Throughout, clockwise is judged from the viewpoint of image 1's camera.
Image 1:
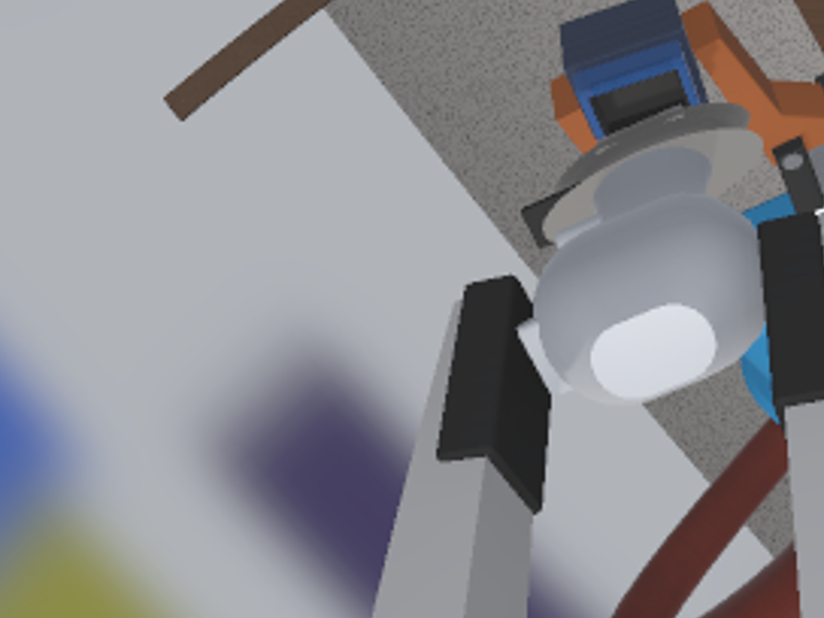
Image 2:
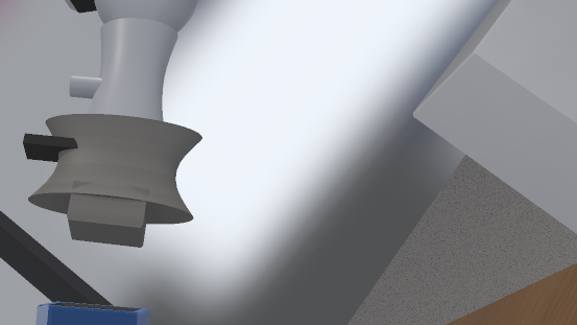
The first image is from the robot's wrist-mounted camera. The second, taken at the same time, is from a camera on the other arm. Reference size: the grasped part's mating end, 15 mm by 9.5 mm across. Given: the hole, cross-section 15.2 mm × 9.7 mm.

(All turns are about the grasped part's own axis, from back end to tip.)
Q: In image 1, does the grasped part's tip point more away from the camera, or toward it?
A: Away
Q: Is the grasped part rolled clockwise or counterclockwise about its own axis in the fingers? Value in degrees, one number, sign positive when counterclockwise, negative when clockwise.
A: 8.8
